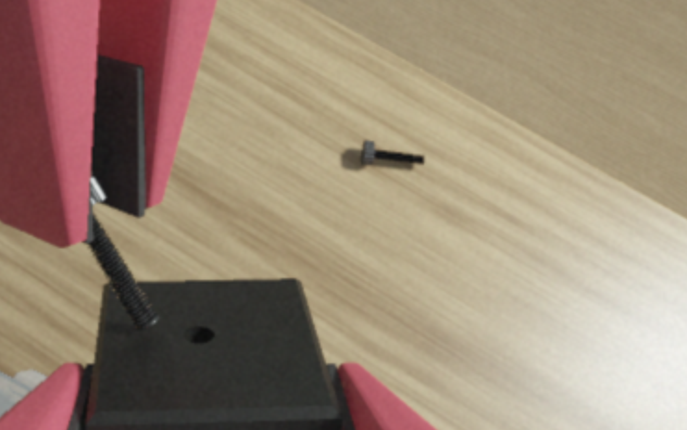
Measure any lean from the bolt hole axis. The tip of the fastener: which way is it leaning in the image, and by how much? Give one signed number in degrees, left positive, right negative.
-30°
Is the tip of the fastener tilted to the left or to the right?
The tip is tilted to the right.
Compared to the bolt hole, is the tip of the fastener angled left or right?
Right.
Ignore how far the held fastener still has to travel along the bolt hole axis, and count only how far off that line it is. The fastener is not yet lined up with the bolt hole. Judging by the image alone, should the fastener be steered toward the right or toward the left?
Toward the right
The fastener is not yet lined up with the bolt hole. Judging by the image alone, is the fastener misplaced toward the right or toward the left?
Toward the left
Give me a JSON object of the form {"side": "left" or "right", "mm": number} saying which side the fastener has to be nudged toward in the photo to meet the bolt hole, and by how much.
{"side": "right", "mm": 8}
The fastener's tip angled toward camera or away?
toward
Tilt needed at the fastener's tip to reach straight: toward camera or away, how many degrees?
Away, 19°
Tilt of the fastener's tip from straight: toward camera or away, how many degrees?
Toward, 19°
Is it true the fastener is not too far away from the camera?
No
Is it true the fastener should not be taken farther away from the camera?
Yes
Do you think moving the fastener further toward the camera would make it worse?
No
